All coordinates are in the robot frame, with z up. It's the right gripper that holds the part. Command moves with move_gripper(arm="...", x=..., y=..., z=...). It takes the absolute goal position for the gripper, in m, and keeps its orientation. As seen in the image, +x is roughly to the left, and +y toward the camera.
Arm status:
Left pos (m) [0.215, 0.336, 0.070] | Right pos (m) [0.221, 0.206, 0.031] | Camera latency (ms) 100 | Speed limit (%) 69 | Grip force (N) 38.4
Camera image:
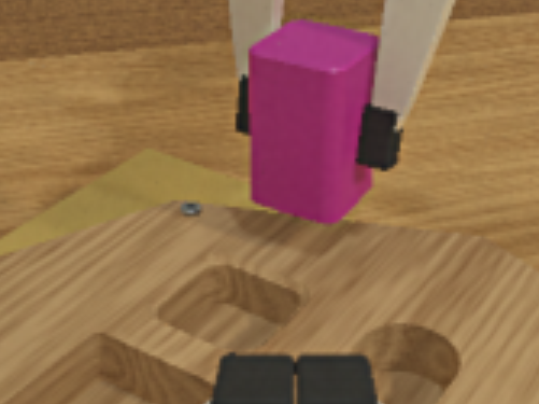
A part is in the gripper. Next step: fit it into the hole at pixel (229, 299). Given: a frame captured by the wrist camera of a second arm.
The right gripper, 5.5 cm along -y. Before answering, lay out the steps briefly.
Now at [0.221, 0.206, 0.031]
Move by [0.000, -0.055, 0.000]
x: 0.221 + 0.000 = 0.221
y: 0.206 - 0.055 = 0.151
z: 0.031 + 0.000 = 0.031
Answer: move_gripper(arm="right", x=0.221, y=0.151, z=0.031)
